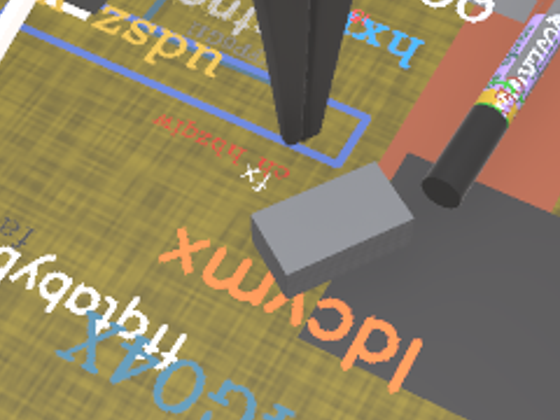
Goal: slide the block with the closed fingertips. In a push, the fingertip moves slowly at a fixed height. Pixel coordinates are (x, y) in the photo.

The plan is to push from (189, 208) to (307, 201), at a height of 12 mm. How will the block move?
It slides along with almost no turn.
